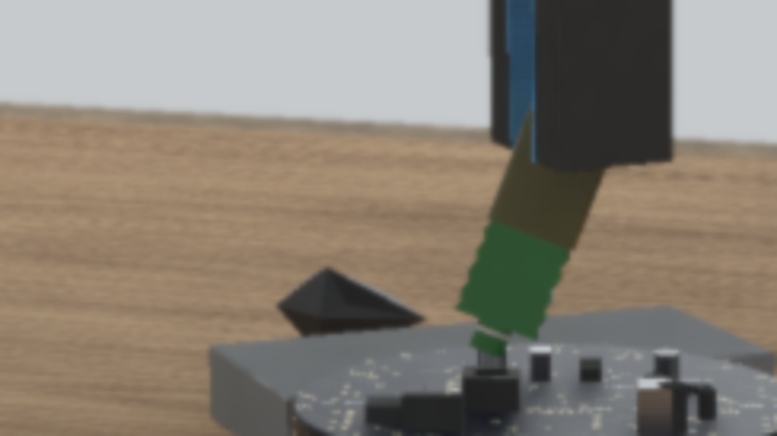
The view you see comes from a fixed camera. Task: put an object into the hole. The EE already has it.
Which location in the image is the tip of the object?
(485,351)
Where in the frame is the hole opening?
(491,372)
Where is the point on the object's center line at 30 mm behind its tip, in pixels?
(548,188)
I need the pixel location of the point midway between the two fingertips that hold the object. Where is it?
(580,151)
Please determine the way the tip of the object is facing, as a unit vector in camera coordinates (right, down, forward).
[-0.36, 0.92, 0.13]
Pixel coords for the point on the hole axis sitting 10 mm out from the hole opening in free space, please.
(491,315)
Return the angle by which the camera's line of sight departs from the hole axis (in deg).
77°
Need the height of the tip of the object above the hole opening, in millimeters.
3.3 mm
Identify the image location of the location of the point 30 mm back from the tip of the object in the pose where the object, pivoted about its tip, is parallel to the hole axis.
(485,178)
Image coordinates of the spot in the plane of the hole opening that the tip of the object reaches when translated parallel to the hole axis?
(485,370)
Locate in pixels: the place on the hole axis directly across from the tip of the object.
(491,353)
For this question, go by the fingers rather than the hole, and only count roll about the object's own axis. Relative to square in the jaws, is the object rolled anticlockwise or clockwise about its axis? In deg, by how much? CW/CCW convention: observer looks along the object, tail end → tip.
Hard to tell from this view: somewhere between 48° clockwise and 6° clockwise. A closer look or another angle would help.
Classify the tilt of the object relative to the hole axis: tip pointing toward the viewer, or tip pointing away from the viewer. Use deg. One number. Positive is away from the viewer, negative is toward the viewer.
-8
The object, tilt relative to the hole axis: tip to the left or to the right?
Left
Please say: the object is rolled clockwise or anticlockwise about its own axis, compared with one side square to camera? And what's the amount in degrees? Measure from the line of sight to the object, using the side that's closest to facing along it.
Hard to tell from this view: somewhere between 31° clockwise and 12° anticlockwise. I'd look again from closer, or from another side.
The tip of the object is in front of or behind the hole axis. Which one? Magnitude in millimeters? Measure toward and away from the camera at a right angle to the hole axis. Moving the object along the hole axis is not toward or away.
Hard to tell from this view: somewhere between 1.0 mm in front and 10.0 mm behind. I'd look again from closer, or from another side.
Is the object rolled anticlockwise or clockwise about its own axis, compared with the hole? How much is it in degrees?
Can't tell exactly from this view: probably between 39° clockwise and 3° anticlockwise. A closer look or another angle would help.
